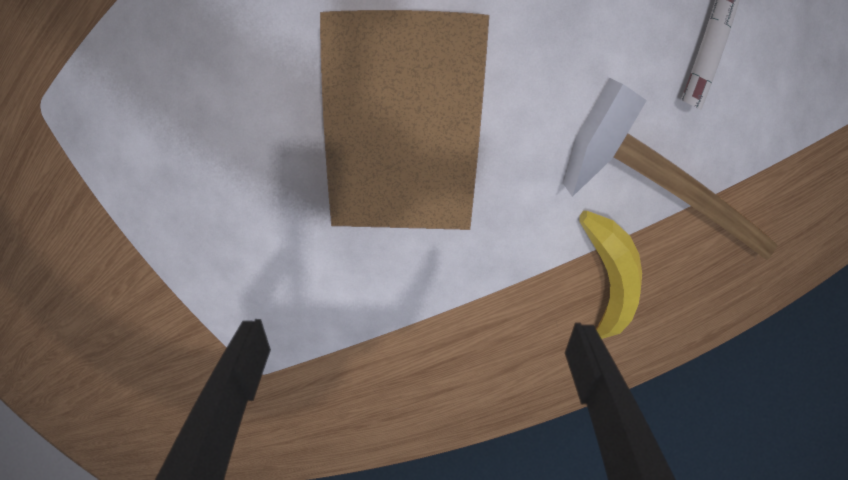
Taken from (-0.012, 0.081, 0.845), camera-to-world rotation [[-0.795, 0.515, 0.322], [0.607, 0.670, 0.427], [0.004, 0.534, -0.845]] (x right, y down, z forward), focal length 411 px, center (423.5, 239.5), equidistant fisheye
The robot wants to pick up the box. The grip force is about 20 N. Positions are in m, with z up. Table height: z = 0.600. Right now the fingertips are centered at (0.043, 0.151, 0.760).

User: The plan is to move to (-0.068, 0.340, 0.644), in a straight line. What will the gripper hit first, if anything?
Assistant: Nothing

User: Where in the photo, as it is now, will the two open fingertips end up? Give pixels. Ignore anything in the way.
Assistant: (640, 291) and (732, 286)

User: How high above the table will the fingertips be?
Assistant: 0.044 m

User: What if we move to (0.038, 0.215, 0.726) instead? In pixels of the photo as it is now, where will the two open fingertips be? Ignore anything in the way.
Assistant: (410, 357) and (611, 351)
